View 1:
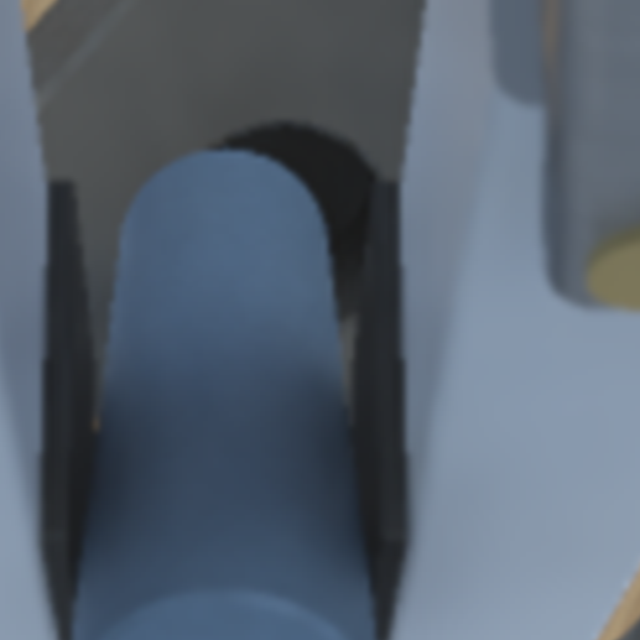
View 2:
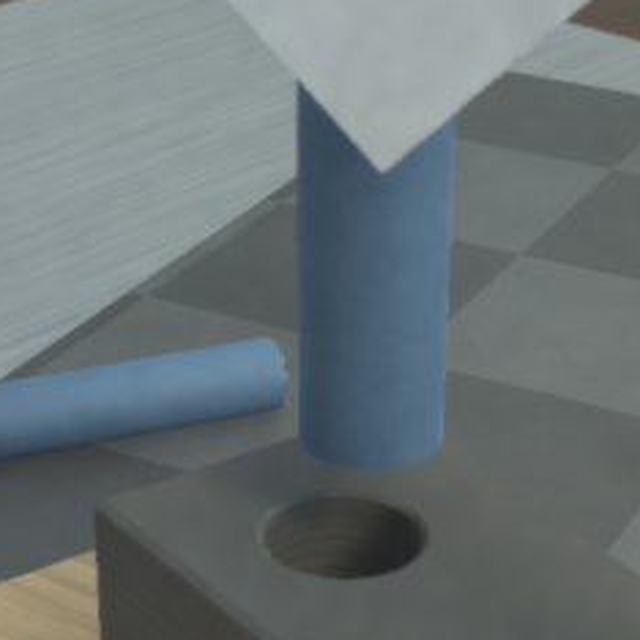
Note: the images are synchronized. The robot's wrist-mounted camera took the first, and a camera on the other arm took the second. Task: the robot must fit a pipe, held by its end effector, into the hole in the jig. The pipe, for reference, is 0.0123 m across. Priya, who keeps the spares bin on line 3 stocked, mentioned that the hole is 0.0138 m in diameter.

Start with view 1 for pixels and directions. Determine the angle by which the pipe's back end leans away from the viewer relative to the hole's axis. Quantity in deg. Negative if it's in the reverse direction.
1
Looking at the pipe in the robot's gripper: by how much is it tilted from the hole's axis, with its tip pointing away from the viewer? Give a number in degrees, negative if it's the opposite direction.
-1
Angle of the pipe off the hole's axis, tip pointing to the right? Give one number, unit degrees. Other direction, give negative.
1
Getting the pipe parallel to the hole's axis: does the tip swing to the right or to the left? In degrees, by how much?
1° left
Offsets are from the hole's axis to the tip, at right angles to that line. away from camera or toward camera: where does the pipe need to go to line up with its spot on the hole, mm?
away from camera, 1.8 mm
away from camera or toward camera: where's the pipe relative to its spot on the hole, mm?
toward camera, 1.8 mm
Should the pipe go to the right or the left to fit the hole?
It should go to the right.
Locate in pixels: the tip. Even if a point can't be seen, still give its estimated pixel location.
[223, 251]
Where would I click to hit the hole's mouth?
[282, 237]
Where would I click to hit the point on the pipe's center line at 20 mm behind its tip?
[223, 371]
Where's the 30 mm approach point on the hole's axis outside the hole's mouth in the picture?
[308, 404]
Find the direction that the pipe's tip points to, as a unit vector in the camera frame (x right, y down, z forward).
[0.00, -0.44, 0.90]
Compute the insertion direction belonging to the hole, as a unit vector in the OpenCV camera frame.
[-0.02, -0.42, 0.91]
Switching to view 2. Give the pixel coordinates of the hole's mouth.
[343, 532]
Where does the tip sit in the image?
[370, 435]
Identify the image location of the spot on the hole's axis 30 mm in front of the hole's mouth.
[354, 196]
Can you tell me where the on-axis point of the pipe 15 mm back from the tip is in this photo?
[373, 268]
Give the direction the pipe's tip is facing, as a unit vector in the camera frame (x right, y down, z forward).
[-0.01, 0.85, 0.53]
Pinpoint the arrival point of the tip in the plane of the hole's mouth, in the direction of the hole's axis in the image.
[367, 512]
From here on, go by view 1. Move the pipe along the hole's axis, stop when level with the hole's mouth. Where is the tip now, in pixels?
[221, 215]
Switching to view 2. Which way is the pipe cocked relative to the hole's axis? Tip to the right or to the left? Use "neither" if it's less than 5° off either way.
neither
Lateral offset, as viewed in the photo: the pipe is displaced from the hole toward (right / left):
Right
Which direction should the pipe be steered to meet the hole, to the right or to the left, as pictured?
It should be steered to the left.
